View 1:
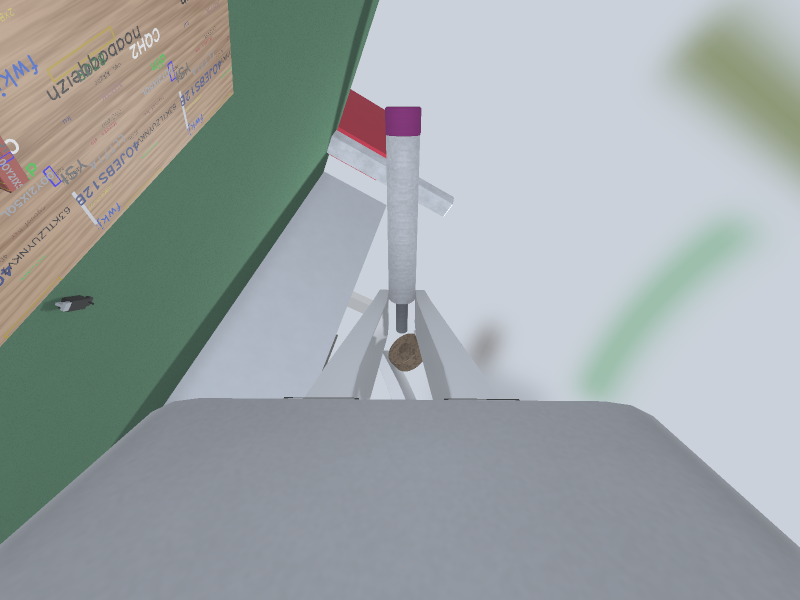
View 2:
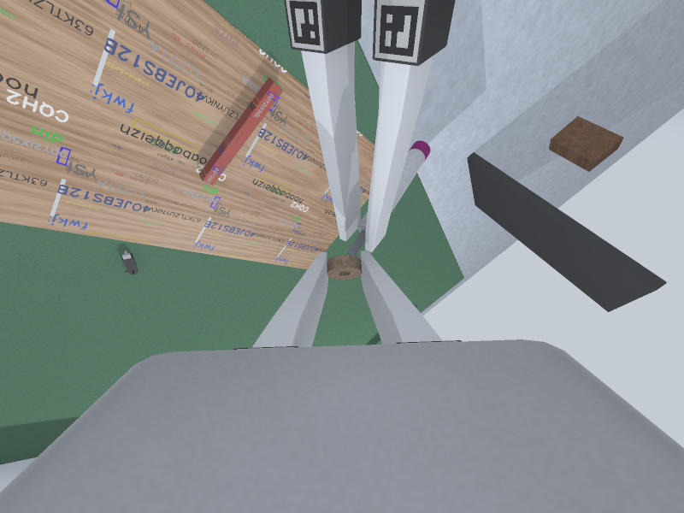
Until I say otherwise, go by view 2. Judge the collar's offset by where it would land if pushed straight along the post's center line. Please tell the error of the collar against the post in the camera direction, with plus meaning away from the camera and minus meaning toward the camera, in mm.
-5.6 mm
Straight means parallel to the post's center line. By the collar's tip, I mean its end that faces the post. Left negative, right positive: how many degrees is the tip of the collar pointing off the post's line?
-33°
